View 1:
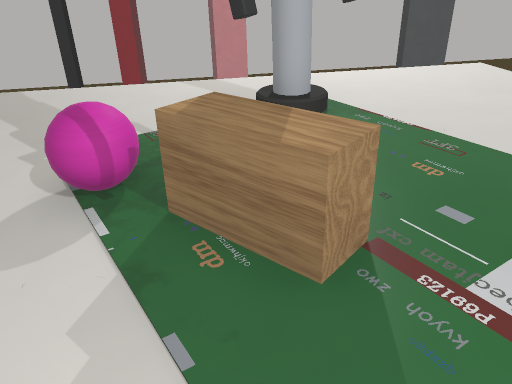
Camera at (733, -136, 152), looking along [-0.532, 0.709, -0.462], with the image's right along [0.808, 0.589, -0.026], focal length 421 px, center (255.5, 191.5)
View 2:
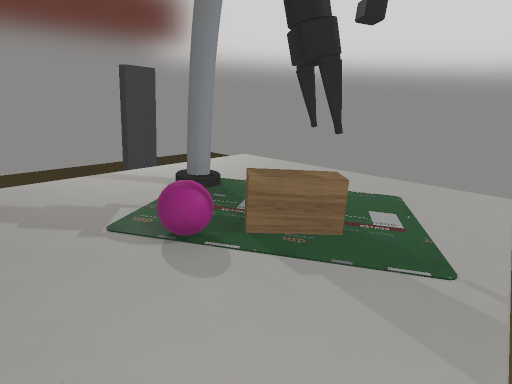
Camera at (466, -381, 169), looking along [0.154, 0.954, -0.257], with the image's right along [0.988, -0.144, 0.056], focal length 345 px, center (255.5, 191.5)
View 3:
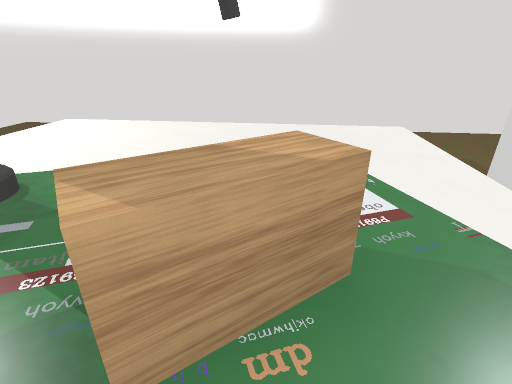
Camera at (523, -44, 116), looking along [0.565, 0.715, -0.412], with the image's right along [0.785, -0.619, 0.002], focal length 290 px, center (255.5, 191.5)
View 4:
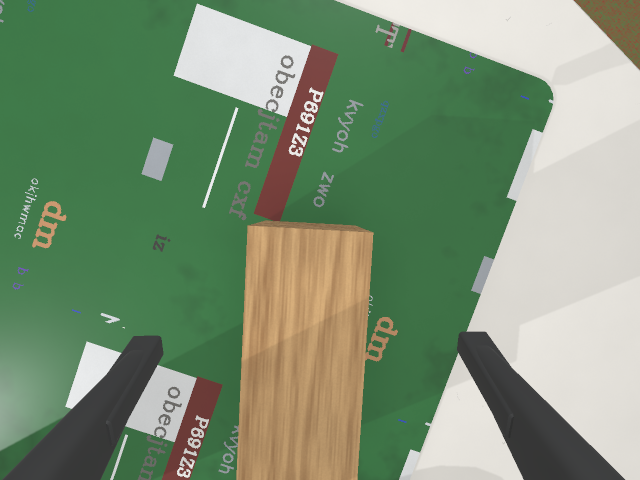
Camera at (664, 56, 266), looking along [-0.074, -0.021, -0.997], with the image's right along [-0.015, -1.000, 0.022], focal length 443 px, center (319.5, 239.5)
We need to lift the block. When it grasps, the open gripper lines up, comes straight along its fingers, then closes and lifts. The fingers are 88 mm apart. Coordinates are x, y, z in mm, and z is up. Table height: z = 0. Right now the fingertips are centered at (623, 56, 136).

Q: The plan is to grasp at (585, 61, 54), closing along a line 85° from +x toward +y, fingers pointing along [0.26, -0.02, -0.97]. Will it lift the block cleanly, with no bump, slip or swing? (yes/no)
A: yes
